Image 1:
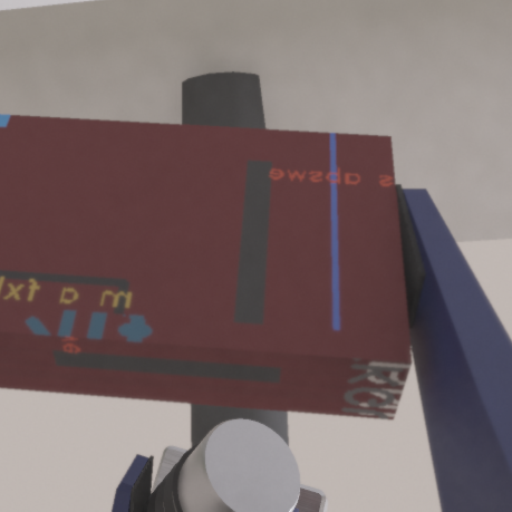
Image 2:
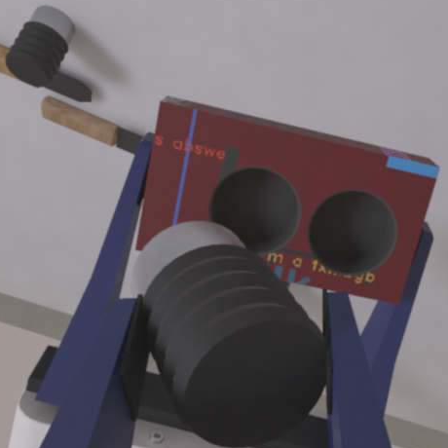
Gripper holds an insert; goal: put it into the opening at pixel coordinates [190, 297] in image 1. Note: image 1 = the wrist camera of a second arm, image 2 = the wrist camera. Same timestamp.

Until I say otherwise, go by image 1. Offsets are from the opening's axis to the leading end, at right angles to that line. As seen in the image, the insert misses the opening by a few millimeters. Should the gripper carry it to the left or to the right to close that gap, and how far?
To the left, 12.5 mm
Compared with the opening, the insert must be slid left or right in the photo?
Left
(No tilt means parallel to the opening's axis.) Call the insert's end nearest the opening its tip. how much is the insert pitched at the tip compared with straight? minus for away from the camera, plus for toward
-3.5°
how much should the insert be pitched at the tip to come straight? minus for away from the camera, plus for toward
+3.5°
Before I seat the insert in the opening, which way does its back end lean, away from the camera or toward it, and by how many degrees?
Toward the camera, by 3.5 degrees.
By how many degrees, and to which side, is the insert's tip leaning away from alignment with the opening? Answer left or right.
23.8 degrees, right
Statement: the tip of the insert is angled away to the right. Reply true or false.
true
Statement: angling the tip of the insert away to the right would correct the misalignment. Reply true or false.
false
